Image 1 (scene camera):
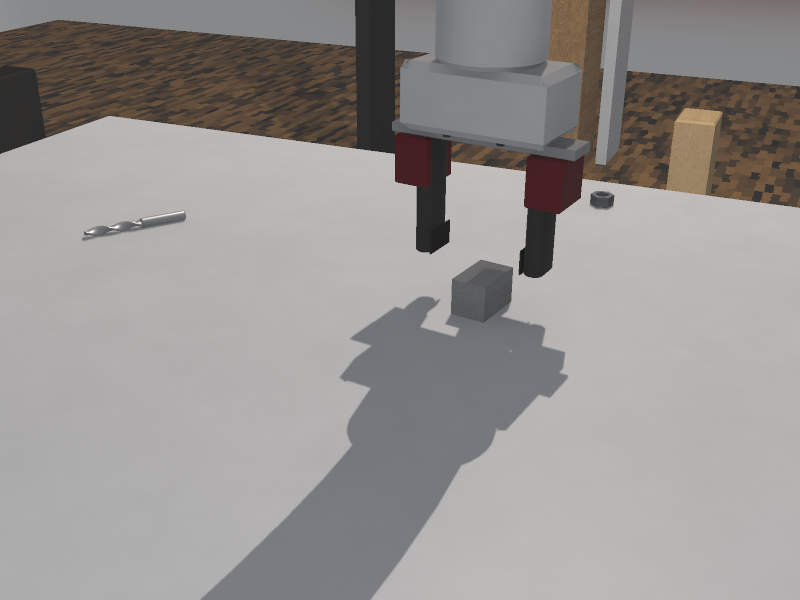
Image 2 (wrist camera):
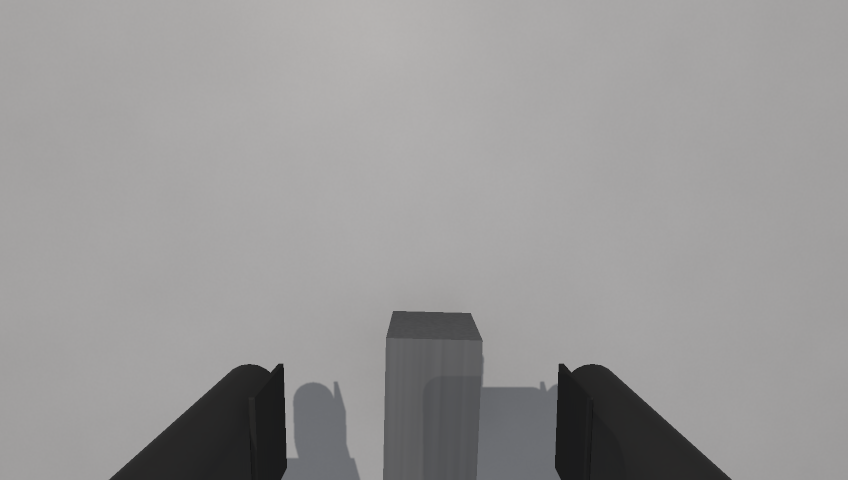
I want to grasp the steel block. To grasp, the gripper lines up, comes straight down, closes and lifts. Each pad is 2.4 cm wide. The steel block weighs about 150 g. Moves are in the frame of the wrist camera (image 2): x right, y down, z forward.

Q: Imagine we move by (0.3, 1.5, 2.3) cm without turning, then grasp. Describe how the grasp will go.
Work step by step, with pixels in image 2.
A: Open fingertips: (324, 434) and (538, 433)
Their height above the table: 1.0 cm
Way in: clear.
The fingers overlap it by 1.4 cm from their tips.
Width at the pads: 2.2 cm
Once gripped, the pads press on it head-on.
Weight: about 150 g
Center of mass: (430, 390), 1.2 cm horizontally from the middle of where it's gripped
The pads can hold that.
Answer: It's held firmly, and lifts cleanly.

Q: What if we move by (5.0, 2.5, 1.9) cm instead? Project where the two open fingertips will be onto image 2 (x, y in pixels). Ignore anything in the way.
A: (500, 477) and (722, 476)

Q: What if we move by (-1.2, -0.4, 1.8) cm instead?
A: (264, 370) and (489, 370)
